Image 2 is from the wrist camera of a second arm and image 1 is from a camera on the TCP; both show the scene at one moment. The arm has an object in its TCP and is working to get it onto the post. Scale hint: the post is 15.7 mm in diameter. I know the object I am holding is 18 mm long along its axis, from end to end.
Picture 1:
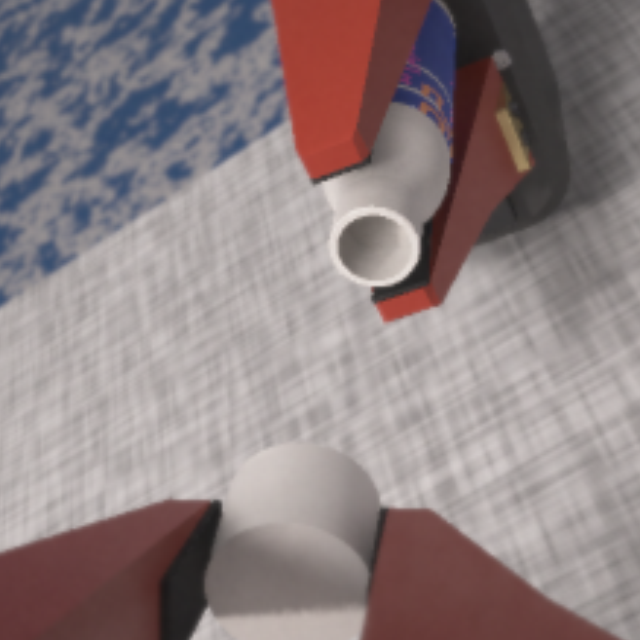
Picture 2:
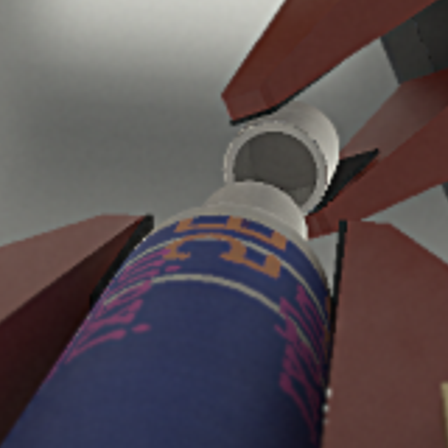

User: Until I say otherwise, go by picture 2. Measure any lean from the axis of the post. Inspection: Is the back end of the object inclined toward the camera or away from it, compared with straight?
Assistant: The back end is inclined 5° toward the camera.

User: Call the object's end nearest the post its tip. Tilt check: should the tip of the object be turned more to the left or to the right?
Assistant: right

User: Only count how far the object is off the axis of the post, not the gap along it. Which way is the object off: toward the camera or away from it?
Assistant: Away from the camera, 6.4 mm.

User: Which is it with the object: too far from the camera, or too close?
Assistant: Too far from the camera, 6.4 mm.

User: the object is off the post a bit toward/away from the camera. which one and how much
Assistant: away, 6.4 mm
